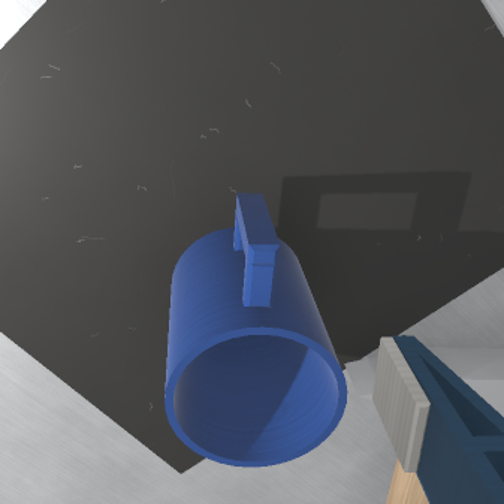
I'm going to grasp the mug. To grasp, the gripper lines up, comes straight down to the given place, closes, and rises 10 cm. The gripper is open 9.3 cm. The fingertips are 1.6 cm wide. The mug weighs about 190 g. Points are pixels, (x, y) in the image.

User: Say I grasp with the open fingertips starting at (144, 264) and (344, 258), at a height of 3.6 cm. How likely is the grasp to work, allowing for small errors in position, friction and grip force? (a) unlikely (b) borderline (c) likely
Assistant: c
